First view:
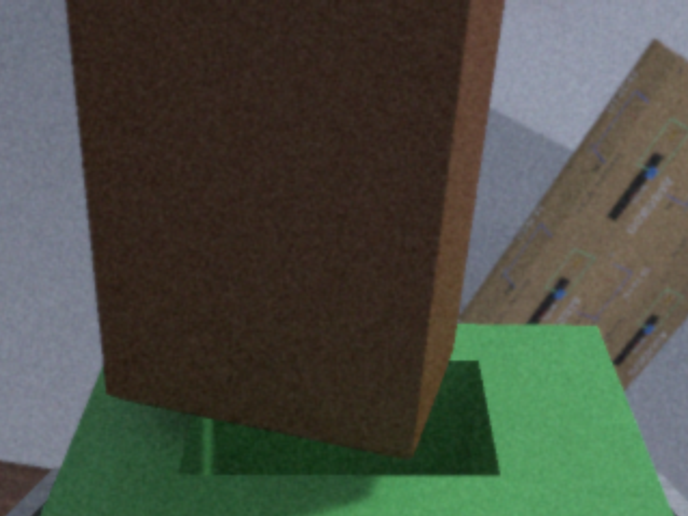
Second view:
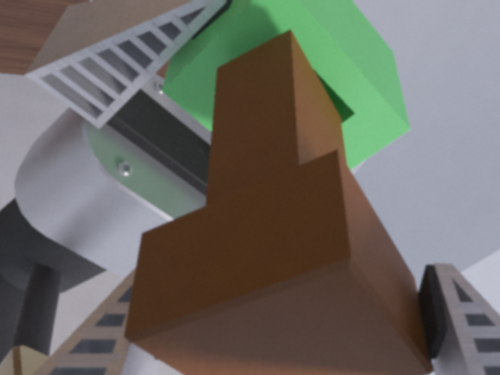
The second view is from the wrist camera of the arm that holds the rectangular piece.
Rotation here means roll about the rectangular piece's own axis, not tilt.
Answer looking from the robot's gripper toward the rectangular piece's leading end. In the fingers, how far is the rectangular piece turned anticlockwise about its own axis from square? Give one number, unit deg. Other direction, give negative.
28
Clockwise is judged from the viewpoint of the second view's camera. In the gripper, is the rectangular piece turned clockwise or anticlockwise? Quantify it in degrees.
28 degrees anticlockwise
